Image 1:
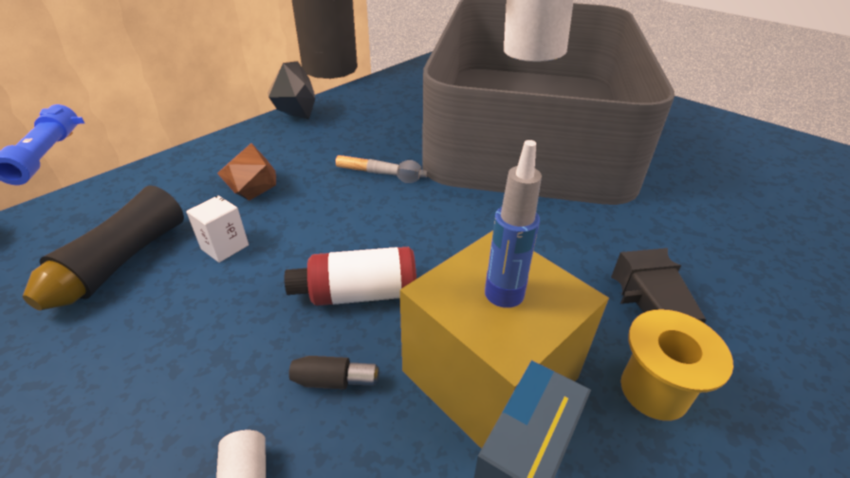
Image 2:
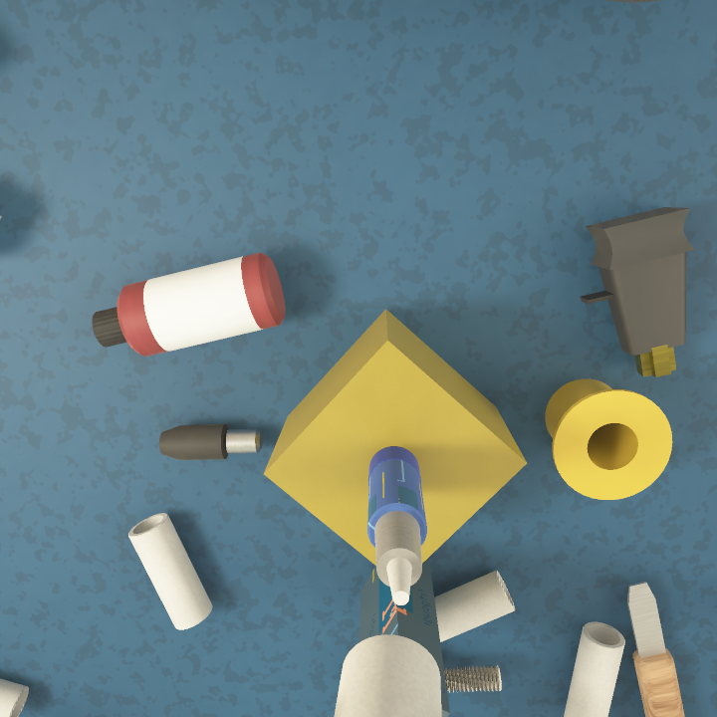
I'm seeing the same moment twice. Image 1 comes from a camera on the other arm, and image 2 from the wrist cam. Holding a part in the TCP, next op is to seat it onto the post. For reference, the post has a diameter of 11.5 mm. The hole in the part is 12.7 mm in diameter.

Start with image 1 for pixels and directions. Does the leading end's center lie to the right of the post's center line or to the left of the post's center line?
Left
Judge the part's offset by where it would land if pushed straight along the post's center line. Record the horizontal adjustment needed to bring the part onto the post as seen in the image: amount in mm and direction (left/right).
3.0 mm right
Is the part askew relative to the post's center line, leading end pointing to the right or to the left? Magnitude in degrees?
4 degrees right
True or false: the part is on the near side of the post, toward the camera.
False
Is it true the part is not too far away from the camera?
No
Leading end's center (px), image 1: [535, 50]
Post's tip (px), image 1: [530, 143]
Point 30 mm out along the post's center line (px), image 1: [548, 39]
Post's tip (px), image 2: [400, 598]
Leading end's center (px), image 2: [390, 675]
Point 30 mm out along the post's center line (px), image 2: [406, 709]
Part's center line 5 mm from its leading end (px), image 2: [389, 698]
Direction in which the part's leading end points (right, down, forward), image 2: [0.10, -0.25, 0.96]
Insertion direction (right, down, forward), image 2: [0.03, -0.25, 0.97]
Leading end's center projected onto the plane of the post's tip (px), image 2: [388, 585]
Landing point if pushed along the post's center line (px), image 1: [521, 137]
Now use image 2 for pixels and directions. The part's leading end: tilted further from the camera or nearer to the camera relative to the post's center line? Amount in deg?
0 degrees
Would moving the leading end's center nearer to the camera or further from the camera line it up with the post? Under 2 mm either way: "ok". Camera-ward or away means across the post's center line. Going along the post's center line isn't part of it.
Further
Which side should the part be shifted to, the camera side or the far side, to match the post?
The far side, 3.2 mm.
